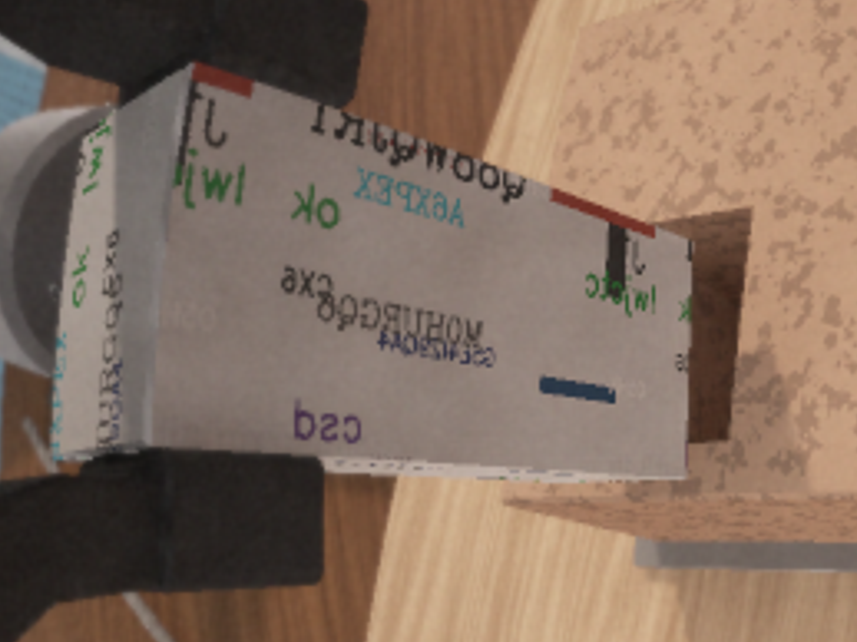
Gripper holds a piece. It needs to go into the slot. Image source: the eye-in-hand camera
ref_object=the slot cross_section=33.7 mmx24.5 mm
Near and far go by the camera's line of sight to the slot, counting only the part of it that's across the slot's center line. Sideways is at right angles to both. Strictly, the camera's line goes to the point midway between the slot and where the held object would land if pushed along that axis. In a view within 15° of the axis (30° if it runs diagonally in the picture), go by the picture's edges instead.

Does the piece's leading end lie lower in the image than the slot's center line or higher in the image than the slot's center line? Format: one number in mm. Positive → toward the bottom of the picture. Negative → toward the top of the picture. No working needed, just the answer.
6.9

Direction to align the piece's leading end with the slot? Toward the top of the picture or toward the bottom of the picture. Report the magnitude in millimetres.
6.9 mm up

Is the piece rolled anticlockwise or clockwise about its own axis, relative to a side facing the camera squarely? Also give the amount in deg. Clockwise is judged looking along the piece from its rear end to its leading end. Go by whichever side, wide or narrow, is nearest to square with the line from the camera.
13.5 degrees anticlockwise

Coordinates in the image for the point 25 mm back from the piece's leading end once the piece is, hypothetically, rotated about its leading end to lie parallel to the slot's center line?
(493,306)

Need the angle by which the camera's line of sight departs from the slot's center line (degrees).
40.3

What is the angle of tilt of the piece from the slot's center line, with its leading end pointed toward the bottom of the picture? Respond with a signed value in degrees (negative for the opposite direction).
-7.6

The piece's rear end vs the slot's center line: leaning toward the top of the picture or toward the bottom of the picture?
down

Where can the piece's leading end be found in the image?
(625,365)

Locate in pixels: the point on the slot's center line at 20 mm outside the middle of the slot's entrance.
(577,281)

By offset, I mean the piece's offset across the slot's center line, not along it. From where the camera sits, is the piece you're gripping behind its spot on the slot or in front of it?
In front

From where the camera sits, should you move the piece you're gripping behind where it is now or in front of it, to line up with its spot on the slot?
Behind

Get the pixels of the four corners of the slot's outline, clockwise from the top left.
(614,229), (753,205), (728,441), (585,448)

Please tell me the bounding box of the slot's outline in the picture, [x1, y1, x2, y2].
[585, 205, 753, 448]

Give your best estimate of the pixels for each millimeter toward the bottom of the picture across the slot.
7.2

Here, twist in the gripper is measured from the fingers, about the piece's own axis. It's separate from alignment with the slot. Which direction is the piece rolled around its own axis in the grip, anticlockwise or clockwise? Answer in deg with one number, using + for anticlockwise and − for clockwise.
0.0

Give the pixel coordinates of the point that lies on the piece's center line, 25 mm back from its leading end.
(489,338)

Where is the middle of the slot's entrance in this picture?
(666,327)

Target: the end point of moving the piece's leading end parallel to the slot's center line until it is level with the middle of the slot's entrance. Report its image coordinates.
(674,387)
